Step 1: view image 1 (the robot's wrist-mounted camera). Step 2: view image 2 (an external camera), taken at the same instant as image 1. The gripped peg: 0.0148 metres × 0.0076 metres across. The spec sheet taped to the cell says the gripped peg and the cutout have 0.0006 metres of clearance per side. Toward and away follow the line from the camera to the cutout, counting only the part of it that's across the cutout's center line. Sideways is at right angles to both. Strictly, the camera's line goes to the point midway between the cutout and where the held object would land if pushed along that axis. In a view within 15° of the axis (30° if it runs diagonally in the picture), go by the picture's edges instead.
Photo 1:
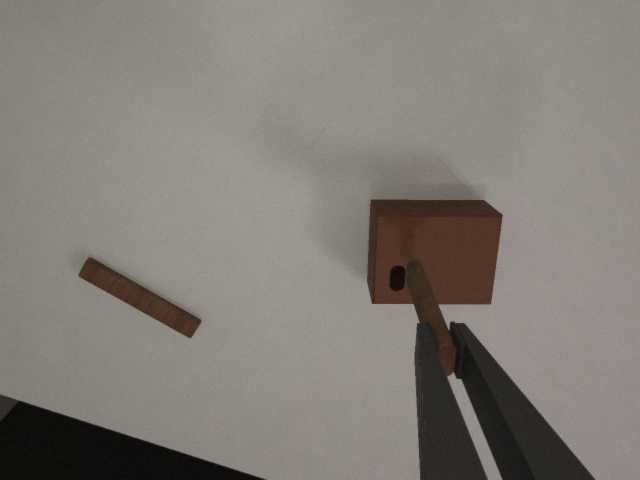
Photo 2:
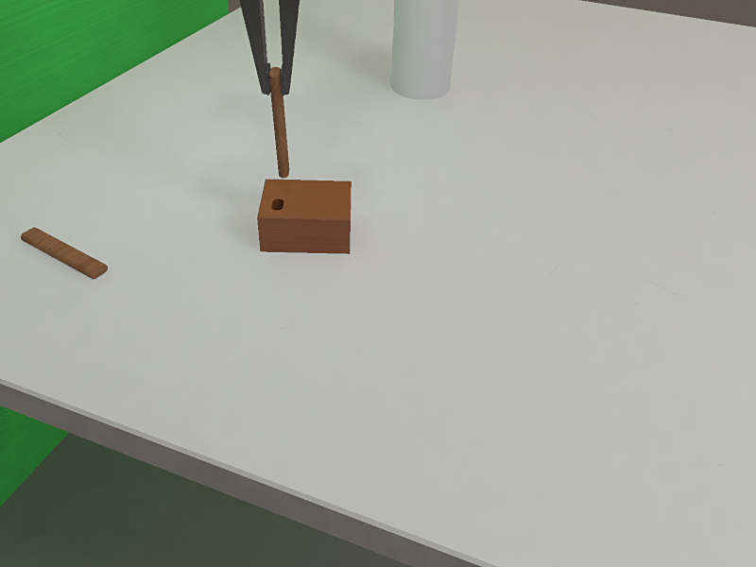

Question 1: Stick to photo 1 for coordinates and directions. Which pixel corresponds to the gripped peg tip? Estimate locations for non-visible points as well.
(413, 271)
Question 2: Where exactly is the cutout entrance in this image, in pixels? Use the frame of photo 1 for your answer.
(397, 278)
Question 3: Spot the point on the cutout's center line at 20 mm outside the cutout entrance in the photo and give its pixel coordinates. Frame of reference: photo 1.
(403, 293)
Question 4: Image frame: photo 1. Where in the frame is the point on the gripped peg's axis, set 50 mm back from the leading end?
(431, 320)
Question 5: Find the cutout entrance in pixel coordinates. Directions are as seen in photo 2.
(277, 204)
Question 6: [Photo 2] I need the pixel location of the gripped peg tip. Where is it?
(284, 173)
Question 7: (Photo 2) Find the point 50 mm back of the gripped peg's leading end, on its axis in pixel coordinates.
(278, 111)
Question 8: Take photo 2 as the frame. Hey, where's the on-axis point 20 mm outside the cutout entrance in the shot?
(276, 181)
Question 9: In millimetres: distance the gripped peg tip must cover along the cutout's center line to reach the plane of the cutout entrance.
19.6 mm
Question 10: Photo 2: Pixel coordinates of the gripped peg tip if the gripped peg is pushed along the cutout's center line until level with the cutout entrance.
(285, 195)
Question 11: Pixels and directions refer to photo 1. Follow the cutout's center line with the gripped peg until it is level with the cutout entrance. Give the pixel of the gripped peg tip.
(407, 257)
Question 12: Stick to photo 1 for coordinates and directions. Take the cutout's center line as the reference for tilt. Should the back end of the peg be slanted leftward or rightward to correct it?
It should be slanted rightward.
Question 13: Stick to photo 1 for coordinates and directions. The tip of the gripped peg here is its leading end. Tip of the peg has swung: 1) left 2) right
2
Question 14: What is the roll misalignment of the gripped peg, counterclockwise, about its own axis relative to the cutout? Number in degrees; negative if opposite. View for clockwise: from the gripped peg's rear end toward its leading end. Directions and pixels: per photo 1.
0
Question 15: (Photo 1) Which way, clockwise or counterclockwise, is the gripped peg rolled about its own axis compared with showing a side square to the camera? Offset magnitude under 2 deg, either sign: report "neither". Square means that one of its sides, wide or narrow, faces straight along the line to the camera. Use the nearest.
Clockwise
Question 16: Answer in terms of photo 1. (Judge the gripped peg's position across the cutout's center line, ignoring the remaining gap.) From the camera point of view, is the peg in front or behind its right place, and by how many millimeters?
In front, 9.7 mm
